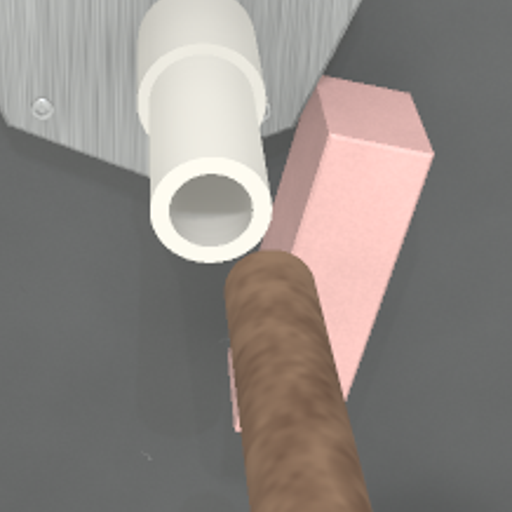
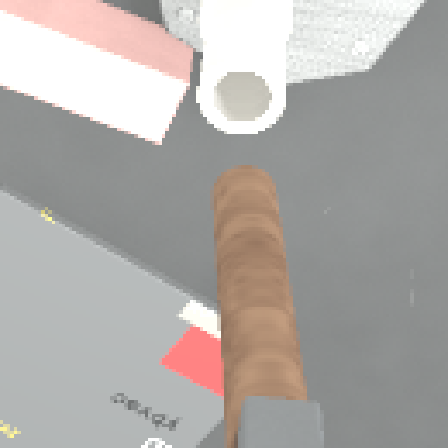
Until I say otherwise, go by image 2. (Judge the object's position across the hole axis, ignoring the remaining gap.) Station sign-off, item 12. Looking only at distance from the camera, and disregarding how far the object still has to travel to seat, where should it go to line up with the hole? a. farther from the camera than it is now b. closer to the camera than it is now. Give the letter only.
b
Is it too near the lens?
No
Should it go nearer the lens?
Yes
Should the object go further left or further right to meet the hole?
left
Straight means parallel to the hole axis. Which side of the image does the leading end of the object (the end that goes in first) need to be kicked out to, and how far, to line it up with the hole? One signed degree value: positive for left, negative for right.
-5°
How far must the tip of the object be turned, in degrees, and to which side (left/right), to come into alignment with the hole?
5 degrees, right
